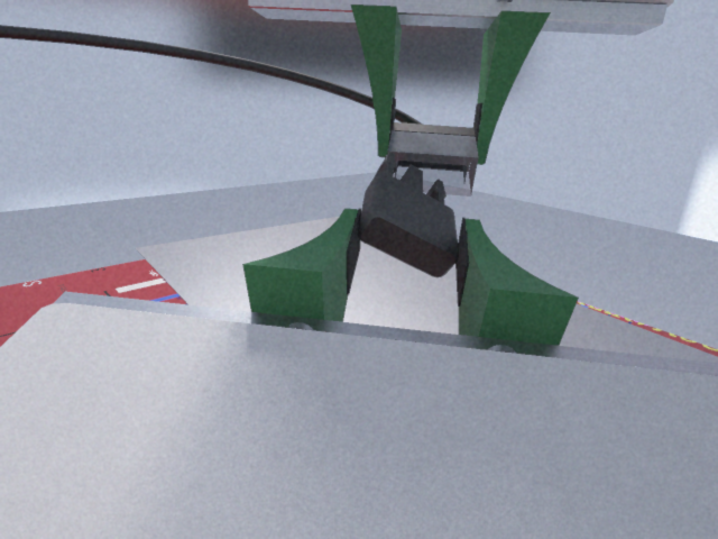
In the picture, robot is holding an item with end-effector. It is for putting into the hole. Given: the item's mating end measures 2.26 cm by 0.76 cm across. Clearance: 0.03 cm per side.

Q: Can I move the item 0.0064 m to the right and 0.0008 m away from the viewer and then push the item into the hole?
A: Not yet. Swing the item's rear end 2° to the left, pivoting on its tip. Roll it 28° anticlockwise, as seen from its rear end. Then make that move, and guide it straight in.
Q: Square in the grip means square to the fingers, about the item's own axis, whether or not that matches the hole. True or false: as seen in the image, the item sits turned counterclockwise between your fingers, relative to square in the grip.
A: False
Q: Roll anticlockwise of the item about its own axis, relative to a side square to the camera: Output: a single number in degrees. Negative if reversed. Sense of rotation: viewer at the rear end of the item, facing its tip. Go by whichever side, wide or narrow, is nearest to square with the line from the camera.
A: -31
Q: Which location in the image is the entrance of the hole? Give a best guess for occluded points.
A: [430, 174]
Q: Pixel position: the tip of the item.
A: [410, 176]
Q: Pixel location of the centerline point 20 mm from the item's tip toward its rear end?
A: [409, 208]
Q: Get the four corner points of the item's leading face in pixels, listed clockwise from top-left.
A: [389, 151], [443, 181], [430, 199], [377, 170]
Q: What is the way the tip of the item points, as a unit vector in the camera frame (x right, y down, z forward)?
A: [0.09, -0.63, 0.77]
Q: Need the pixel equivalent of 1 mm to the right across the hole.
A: 3.1
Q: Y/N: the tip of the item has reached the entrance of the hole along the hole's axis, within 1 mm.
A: No
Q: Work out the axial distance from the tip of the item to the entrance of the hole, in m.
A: 0.0037 m
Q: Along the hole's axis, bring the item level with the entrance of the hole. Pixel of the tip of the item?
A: [410, 170]
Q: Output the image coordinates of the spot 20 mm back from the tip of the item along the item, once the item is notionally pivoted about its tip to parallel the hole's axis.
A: [406, 207]
